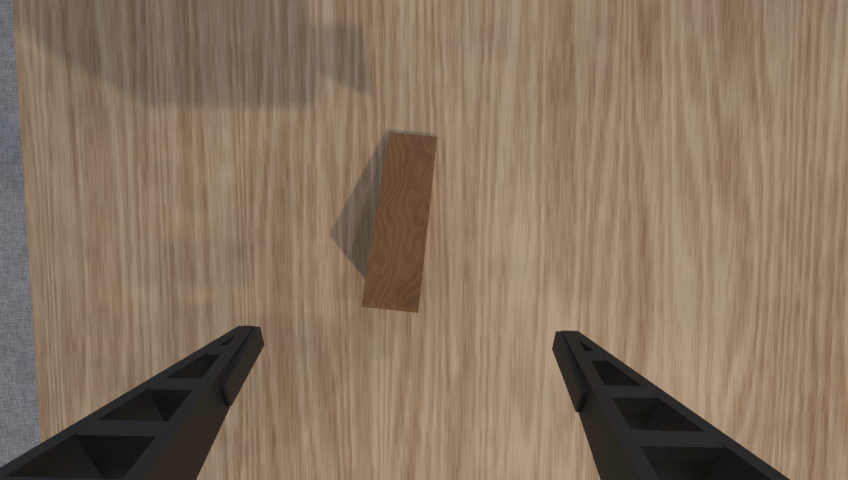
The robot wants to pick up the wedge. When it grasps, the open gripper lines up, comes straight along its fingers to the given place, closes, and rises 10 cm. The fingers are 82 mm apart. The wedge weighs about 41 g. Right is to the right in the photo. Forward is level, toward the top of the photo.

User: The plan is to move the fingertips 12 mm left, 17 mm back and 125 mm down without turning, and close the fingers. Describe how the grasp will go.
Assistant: A finger catches its edge, and pushes it aside.

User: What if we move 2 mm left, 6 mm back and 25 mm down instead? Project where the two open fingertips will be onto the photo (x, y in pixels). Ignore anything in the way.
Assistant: [288, 331] and [525, 334]

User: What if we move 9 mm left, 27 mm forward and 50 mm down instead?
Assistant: [293, 233] and [494, 235]

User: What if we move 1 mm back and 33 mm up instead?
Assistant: [192, 390] and [605, 398]

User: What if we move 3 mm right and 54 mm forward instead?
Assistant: [267, 142] and [566, 145]

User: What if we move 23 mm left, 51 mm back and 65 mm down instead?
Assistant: [277, 401] and [456, 405]

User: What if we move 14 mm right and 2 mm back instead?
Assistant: [311, 343] and [602, 348]

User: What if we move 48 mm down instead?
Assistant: [314, 299] and [515, 302]

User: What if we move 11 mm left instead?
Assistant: [224, 334] and [514, 339]
